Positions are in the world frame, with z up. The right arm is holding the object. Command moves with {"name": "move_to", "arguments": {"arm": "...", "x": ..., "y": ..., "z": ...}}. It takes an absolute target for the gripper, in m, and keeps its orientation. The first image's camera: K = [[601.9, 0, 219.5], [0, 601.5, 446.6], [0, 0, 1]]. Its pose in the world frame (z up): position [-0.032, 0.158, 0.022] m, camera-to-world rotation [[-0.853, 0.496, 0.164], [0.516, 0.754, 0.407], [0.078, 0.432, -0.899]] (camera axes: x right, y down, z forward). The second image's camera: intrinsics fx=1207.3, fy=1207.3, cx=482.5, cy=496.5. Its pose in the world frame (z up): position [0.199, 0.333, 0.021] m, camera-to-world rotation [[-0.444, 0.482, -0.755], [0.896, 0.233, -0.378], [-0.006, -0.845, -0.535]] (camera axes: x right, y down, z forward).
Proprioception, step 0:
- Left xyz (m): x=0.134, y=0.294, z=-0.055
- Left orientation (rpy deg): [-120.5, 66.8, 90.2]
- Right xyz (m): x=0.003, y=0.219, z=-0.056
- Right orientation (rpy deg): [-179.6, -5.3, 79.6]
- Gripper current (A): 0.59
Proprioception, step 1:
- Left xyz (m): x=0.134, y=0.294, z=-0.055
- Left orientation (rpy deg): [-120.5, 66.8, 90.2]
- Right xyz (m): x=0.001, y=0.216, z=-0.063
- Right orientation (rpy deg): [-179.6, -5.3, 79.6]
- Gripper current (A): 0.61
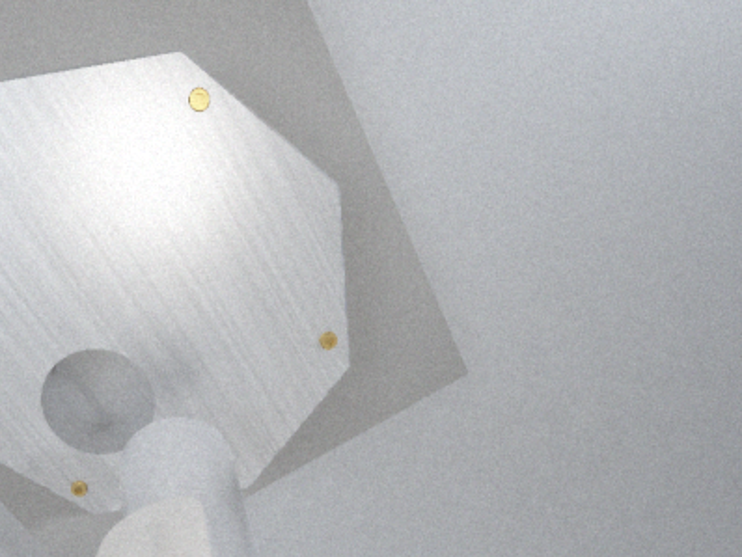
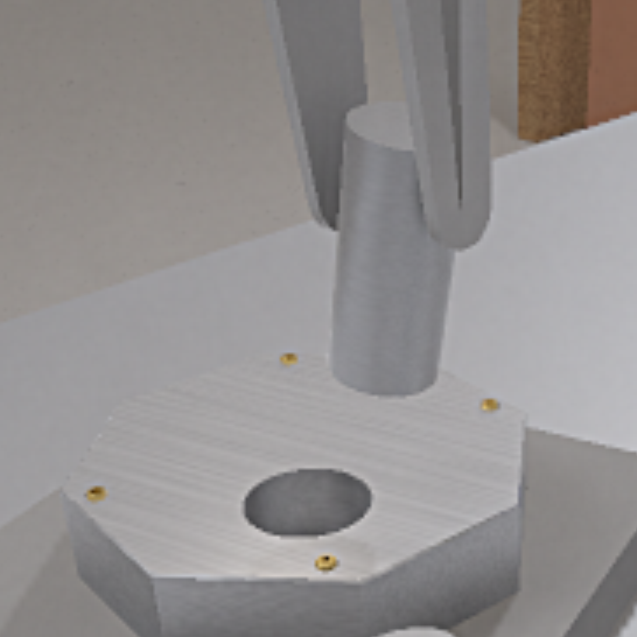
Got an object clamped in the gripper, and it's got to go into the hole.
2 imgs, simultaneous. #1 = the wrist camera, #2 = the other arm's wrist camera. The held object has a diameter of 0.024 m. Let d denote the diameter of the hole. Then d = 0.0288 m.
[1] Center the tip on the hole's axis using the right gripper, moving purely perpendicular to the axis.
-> {"name": "move_to", "arguments": {"arm": "right", "x": 0.016, "y": 0.203, "z": -0.063}}

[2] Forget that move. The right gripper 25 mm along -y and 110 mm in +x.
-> {"name": "move_to", "arguments": {"arm": "right", "x": 0.111, "y": 0.191, "z": -0.063}}
